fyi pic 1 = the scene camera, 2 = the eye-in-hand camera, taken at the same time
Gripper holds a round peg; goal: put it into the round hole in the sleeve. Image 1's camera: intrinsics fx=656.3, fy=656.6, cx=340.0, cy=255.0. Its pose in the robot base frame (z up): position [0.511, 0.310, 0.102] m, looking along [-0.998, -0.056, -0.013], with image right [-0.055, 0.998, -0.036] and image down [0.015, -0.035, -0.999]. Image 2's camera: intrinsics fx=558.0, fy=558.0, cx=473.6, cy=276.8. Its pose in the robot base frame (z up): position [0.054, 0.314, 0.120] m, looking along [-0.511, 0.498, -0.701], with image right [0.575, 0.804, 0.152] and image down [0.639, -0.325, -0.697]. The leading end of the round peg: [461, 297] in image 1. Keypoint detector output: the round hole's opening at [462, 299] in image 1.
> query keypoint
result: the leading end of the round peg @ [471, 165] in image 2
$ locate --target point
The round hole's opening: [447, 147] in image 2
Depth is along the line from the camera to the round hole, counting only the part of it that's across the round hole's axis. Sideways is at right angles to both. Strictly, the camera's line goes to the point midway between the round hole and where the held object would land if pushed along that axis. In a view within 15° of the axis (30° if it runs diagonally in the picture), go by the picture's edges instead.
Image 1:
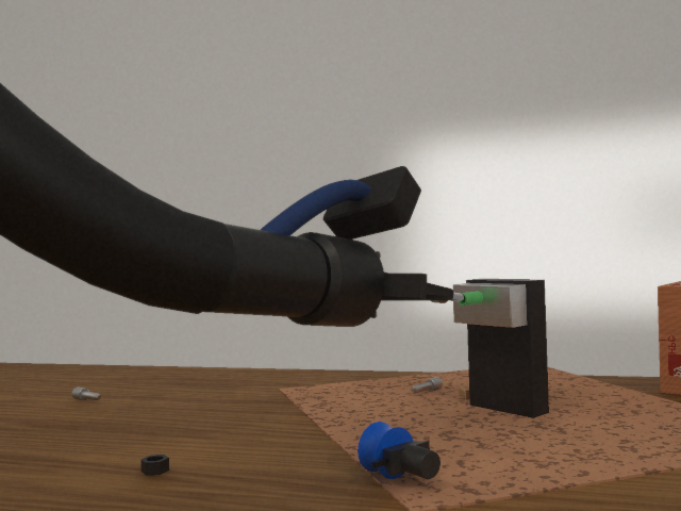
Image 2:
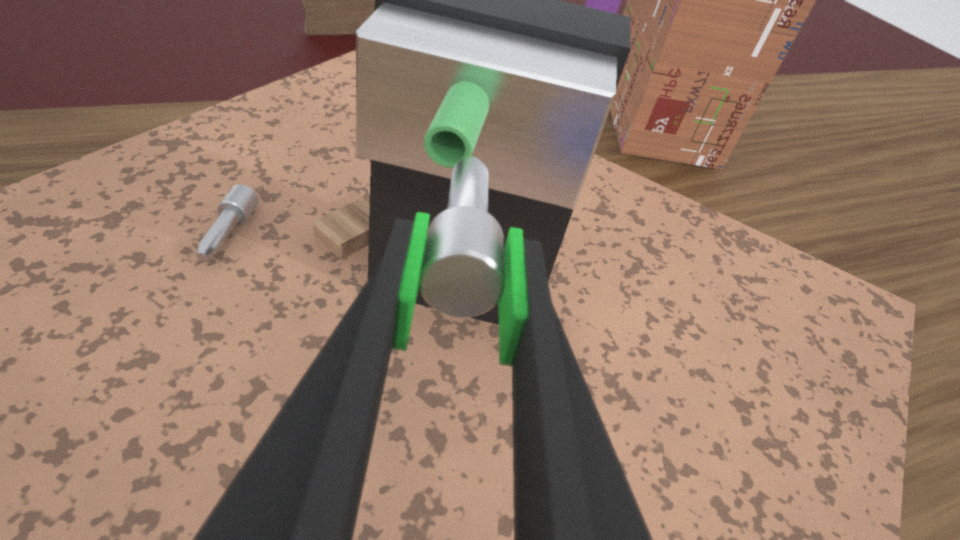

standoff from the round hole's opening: 8.0 mm
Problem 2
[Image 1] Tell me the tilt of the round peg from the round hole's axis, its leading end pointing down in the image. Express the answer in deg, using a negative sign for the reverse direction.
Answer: +7
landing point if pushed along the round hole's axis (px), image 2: [478, 145]
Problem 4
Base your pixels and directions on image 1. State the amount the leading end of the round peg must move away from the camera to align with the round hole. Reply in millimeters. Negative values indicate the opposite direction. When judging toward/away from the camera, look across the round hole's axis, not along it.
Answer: +6.7
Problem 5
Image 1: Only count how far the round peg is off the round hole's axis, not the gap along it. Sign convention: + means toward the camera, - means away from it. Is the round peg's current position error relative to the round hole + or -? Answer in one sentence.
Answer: The error is +.
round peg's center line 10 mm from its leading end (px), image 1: [455, 296]
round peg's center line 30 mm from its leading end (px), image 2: [464, 250]
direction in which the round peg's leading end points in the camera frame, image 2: [0.03, -0.60, 0.80]
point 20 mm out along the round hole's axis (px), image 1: [445, 301]
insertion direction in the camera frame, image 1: [0.77, -0.04, 0.64]
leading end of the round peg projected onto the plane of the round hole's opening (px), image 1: [468, 296]
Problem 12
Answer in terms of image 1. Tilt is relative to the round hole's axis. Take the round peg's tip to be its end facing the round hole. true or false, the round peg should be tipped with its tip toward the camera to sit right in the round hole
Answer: true
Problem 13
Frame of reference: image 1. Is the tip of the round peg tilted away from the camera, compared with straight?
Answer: Yes
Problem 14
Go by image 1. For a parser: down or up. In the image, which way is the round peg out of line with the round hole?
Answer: up
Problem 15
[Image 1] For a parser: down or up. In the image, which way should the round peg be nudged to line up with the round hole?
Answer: down
